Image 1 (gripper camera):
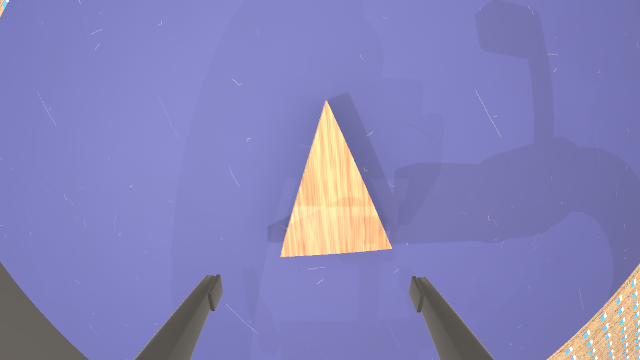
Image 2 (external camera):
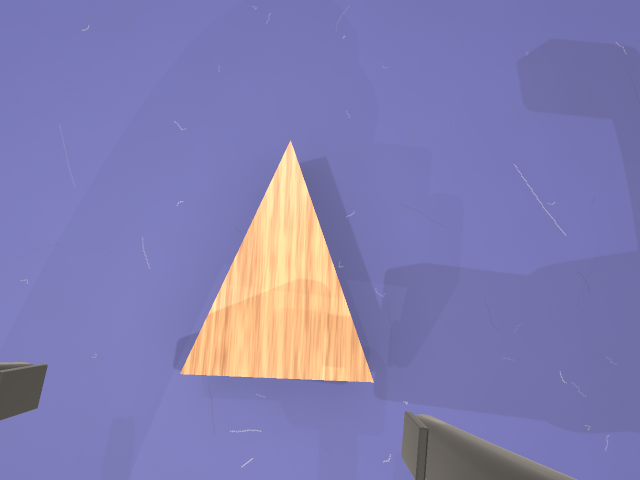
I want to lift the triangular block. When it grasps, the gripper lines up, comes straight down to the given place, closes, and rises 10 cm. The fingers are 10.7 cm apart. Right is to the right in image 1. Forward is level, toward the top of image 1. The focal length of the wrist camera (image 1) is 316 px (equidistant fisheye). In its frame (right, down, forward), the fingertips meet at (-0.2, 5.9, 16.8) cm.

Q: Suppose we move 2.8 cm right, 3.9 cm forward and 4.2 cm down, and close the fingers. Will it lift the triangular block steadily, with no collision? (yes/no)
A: yes
